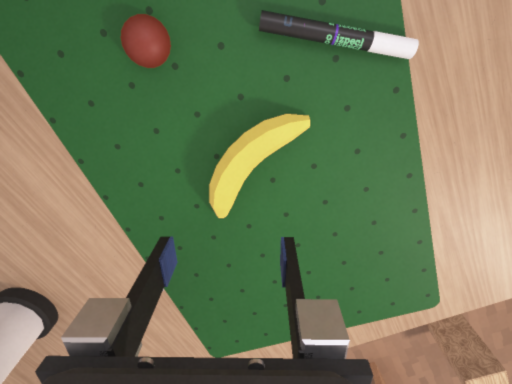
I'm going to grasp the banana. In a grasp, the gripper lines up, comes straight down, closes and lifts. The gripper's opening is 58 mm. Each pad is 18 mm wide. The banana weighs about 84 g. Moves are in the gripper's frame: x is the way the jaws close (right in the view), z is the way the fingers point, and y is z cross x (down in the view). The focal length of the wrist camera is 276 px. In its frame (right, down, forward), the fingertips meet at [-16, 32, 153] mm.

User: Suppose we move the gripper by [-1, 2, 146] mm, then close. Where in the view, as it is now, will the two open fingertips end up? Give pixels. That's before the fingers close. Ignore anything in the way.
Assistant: [214, 162] and [270, 162]

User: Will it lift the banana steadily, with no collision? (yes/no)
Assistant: no
